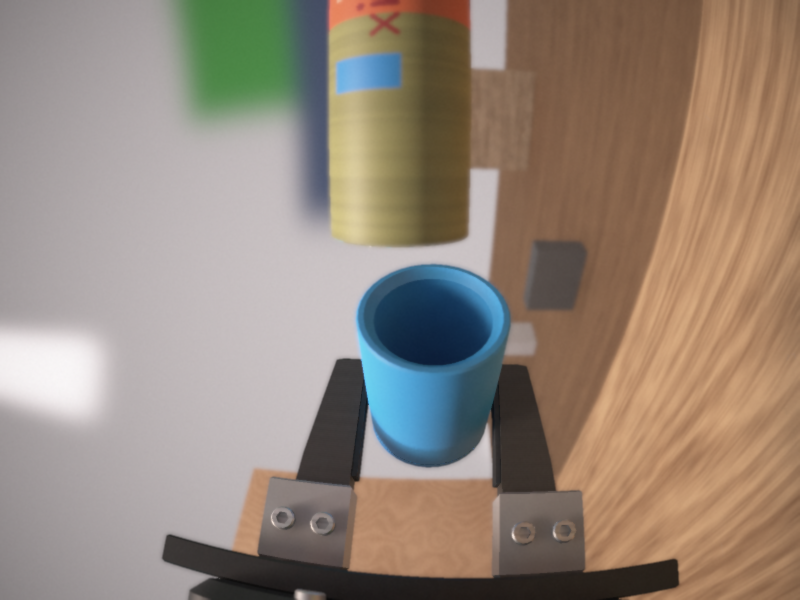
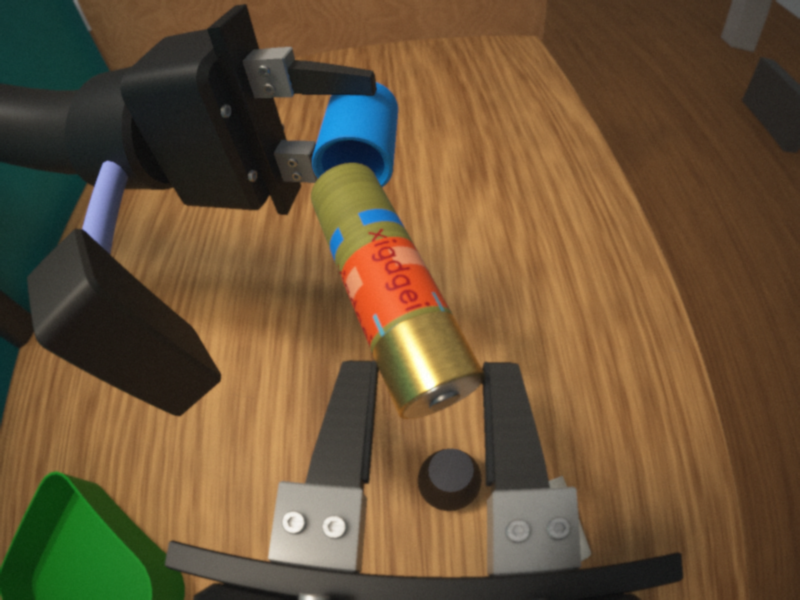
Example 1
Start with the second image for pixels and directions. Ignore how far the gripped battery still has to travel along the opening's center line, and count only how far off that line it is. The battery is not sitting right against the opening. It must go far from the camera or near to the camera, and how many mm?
Far from the camera, by 5.3 mm.
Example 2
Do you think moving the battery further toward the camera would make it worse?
Yes
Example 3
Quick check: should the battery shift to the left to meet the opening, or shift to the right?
It should shift to the right.
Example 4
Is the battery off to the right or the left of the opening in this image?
The left
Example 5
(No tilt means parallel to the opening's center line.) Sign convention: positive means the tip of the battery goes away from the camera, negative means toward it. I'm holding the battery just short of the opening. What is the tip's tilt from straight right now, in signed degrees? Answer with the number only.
8
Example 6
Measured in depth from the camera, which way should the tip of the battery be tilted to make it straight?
Toward the camera
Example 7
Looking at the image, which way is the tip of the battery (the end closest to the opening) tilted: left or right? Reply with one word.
left
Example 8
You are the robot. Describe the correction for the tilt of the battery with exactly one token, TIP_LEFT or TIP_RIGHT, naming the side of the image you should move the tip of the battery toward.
TIP_RIGHT
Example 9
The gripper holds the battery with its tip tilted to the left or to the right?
The tip is tilted to the left.
